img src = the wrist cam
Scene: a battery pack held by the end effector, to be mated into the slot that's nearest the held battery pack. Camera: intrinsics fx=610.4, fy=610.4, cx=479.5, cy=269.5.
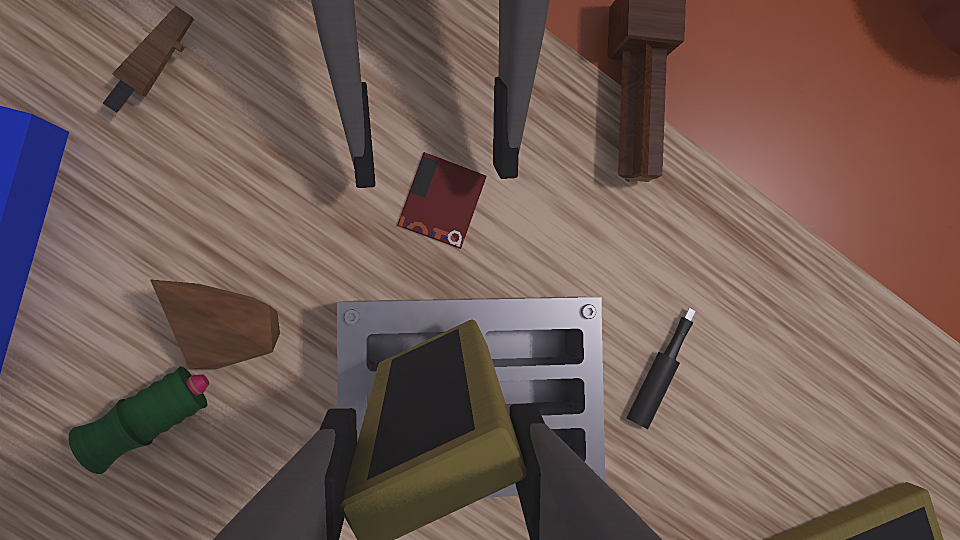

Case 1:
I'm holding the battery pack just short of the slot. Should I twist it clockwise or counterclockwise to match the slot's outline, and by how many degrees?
Clockwise, 25 degrees.
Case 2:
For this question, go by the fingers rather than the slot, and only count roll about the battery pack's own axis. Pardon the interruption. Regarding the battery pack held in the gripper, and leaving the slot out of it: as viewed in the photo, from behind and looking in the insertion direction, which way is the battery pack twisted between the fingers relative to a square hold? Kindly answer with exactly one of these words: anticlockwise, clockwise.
anticlockwise
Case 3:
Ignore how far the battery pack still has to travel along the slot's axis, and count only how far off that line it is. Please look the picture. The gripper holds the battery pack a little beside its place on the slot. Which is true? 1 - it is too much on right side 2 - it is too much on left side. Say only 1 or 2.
1
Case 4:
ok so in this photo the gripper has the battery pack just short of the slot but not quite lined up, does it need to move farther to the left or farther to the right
farther to the left
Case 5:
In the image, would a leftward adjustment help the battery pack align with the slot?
Yes
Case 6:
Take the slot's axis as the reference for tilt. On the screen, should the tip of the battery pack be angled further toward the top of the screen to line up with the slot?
No
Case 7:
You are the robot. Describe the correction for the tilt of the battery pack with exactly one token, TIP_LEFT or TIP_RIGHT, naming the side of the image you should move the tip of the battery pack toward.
TIP_LEFT
